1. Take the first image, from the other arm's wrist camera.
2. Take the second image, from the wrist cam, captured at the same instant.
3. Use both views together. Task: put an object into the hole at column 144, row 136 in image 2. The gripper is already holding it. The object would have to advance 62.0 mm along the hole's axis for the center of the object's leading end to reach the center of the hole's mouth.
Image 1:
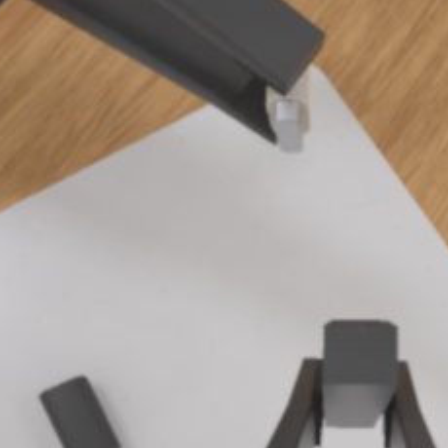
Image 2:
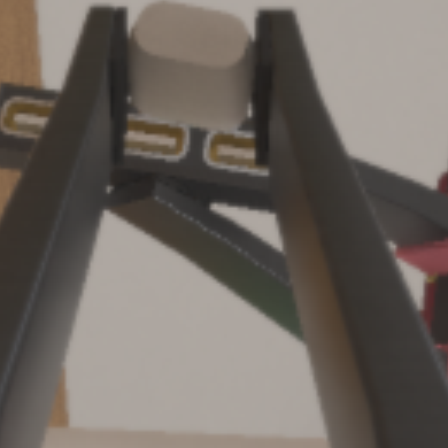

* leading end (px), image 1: (288,137)
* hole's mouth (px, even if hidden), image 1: (351,359)
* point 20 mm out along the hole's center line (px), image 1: (352,296)
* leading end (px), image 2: (190,108)
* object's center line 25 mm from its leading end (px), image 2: (191,43)
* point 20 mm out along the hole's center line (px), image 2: (137,99)
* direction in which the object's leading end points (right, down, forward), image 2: [0.00, 0.48, 0.88]
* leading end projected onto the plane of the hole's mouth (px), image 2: (202,225)
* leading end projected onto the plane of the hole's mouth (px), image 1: (282,344)
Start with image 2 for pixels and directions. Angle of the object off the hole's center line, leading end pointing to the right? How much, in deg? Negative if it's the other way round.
-3
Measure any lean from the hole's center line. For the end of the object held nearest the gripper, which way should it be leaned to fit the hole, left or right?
left
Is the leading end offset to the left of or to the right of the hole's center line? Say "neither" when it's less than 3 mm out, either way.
right
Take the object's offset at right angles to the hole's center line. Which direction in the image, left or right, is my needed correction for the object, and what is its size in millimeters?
Left, 10 mm
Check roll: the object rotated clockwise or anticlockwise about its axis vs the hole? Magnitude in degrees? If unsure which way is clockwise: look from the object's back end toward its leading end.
clockwise, 2 degrees
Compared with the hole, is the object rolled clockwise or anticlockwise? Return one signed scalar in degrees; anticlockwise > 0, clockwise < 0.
-2
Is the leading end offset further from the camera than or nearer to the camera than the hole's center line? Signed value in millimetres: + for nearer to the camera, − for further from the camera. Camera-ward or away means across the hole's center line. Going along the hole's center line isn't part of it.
24
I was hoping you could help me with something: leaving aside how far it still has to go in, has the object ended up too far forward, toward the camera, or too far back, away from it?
forward
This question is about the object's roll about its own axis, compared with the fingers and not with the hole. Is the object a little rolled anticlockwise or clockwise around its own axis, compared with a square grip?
clockwise
